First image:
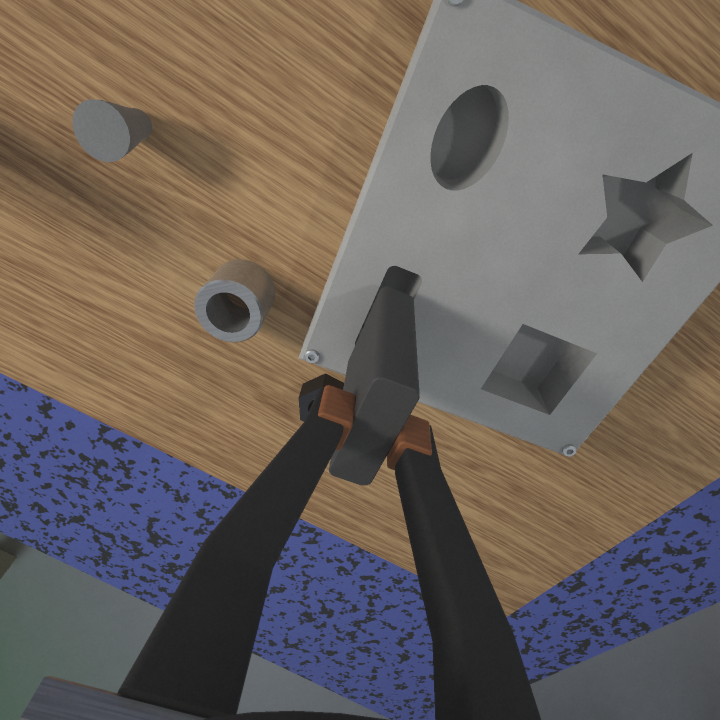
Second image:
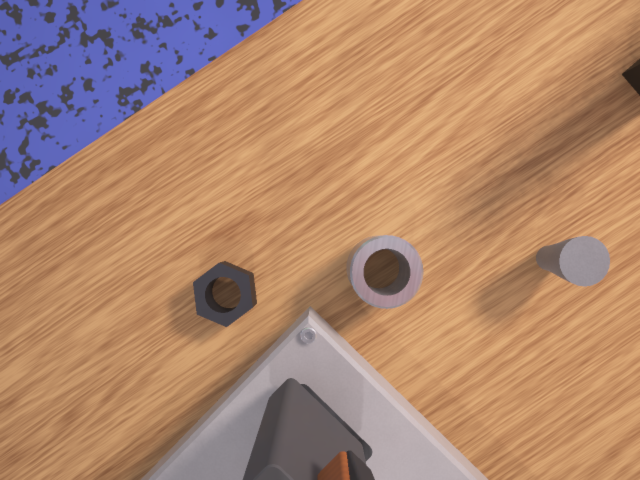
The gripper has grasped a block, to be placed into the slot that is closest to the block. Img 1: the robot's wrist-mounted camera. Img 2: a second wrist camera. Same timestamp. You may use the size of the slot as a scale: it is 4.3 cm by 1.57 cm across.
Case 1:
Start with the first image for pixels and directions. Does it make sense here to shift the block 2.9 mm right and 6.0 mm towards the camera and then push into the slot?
Yes. It's already straight, so go ahead.
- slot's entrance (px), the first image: (387, 313)
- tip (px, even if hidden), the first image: (379, 332)
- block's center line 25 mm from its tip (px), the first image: (377, 363)
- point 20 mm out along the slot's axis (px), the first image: (386, 335)
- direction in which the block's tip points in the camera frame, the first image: [0.07, -0.51, 0.86]
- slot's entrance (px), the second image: (326, 429)
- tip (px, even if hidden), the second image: (315, 424)
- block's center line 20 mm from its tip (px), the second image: (314, 447)
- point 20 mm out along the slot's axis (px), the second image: (326, 453)
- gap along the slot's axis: 6.7 mm
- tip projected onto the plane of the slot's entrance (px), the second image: (315, 417)
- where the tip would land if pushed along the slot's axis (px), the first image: (380, 325)
